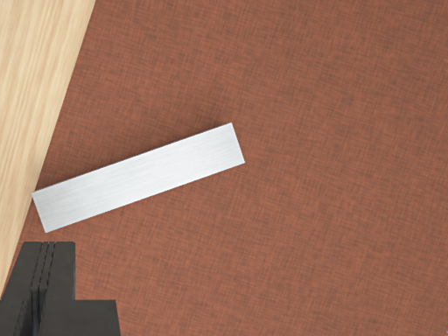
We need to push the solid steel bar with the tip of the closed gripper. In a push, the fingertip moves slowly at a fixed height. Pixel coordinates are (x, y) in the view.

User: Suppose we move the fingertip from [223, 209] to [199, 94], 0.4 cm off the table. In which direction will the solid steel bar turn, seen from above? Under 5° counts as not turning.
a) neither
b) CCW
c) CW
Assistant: b
